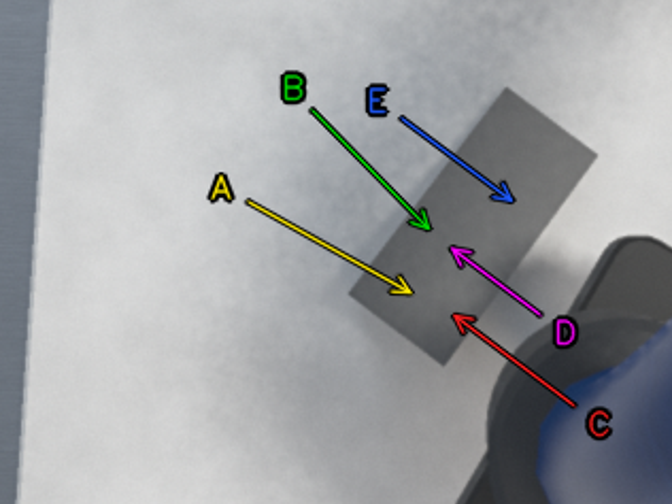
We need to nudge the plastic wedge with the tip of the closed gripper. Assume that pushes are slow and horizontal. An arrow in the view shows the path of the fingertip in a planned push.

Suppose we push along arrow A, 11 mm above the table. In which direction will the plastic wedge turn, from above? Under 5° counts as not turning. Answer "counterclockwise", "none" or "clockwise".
counterclockwise
